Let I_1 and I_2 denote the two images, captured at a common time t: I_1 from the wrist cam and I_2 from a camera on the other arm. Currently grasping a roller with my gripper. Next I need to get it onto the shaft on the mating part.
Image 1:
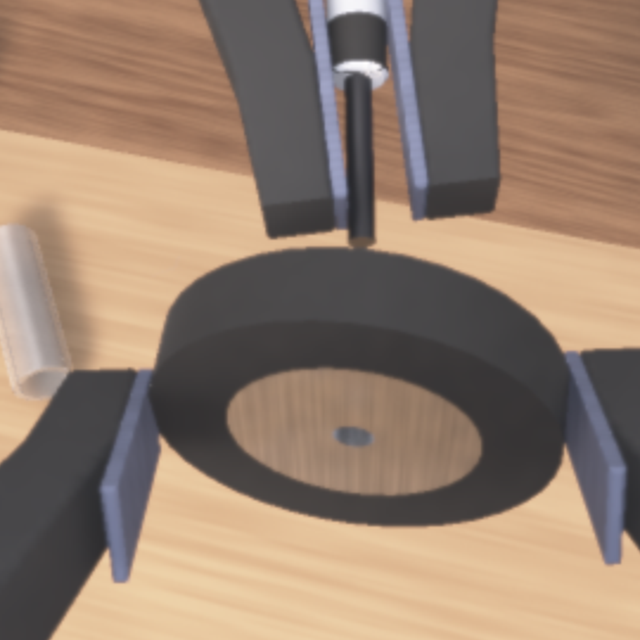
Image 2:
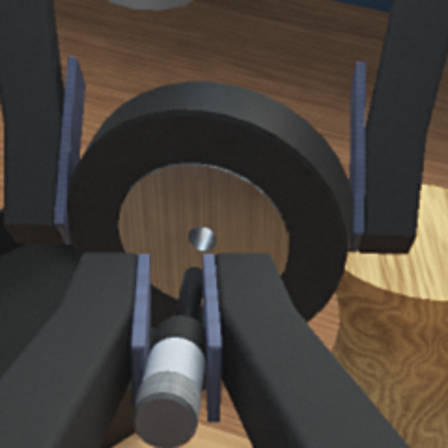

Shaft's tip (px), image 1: (361, 242)
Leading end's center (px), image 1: (364, 364)
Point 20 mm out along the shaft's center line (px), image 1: (365, 383)
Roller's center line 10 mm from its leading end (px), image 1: (354, 429)
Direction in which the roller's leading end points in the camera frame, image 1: [0.15, -0.88, 0.46]
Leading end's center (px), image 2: (202, 238)
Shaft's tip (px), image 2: (194, 277)
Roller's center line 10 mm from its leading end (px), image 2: (213, 209)
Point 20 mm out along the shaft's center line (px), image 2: (203, 235)
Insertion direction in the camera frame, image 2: [-0.10, 0.41, -0.91]
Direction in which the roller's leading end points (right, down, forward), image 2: [-0.24, 0.62, -0.75]
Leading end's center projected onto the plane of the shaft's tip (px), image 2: (194, 275)
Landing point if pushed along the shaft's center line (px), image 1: (361, 241)
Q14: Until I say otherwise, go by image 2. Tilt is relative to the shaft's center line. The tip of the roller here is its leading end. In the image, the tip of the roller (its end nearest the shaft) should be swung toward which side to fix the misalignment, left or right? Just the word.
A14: right
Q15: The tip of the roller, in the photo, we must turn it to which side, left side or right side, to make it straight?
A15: right
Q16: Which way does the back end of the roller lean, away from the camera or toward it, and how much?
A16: Toward the camera, 16 degrees.
